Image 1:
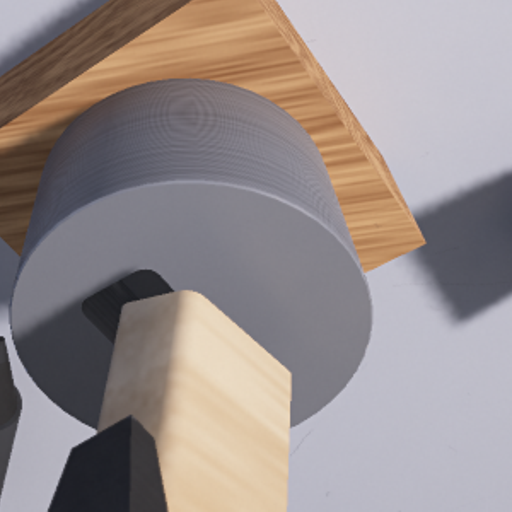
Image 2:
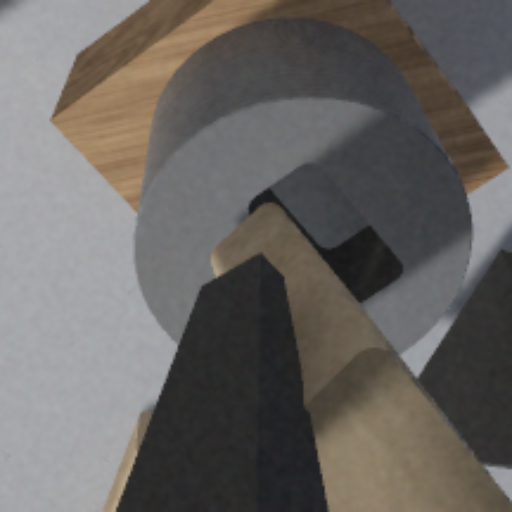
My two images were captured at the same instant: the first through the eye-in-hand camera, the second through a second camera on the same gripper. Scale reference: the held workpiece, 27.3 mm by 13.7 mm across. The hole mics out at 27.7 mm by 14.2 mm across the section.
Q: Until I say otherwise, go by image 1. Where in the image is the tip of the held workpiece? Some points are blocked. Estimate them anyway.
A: (208, 342)

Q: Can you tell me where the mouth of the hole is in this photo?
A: (164, 340)

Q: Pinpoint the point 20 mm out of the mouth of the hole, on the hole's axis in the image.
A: (165, 454)

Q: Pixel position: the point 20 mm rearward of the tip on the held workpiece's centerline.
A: (191, 488)

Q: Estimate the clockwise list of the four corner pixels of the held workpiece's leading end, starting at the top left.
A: (115, 305), (193, 287), (297, 378), (220, 388)

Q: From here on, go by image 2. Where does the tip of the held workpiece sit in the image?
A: (291, 291)

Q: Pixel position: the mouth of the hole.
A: (327, 239)

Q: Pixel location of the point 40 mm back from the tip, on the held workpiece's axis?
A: (385, 451)

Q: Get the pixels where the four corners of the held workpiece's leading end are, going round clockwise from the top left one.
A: (204, 256), (271, 196), (376, 324), (312, 386)

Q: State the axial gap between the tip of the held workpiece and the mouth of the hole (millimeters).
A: 5.2 mm

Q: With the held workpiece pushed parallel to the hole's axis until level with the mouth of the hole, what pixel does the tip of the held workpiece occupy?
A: (288, 268)

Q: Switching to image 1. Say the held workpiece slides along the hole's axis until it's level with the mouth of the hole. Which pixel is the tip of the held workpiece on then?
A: (206, 317)

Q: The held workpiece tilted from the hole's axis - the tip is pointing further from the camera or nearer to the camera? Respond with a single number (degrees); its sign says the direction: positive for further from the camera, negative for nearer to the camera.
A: -18

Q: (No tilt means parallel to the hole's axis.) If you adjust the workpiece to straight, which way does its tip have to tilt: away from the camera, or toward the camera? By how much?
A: Away from the camera, 18 degrees

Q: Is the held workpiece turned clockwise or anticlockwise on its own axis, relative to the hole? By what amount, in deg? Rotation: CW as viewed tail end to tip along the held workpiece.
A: 0°

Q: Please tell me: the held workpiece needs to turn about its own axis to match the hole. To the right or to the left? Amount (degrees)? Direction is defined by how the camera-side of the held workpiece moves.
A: 0°

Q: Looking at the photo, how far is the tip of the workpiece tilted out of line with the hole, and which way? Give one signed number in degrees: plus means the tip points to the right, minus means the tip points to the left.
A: 9°

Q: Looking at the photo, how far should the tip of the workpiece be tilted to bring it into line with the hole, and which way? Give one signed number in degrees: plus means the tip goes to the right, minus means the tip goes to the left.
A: -9°

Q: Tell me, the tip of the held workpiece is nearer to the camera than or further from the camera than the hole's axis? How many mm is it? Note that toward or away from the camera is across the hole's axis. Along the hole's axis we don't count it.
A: Nearer, 4.8 mm

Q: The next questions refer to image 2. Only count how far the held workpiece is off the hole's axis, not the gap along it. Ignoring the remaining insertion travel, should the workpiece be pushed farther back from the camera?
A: No.
